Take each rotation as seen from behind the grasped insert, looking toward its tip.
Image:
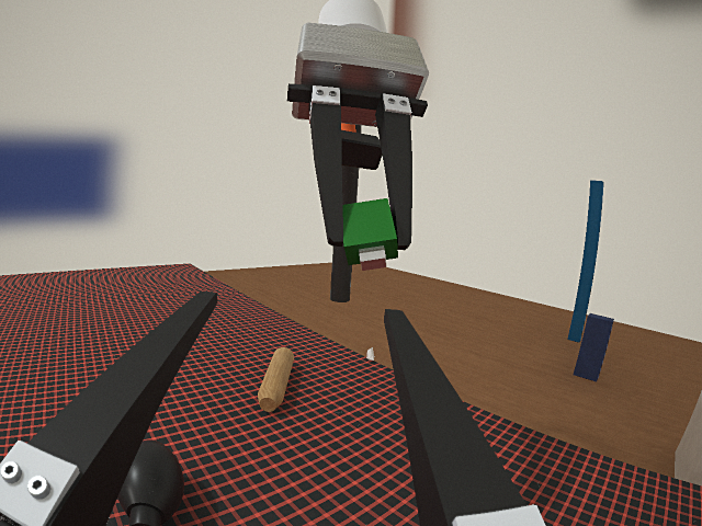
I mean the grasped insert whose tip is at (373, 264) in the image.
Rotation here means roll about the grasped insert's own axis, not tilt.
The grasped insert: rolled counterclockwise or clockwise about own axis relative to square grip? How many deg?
clockwise, 18°
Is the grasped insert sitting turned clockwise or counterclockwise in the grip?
clockwise
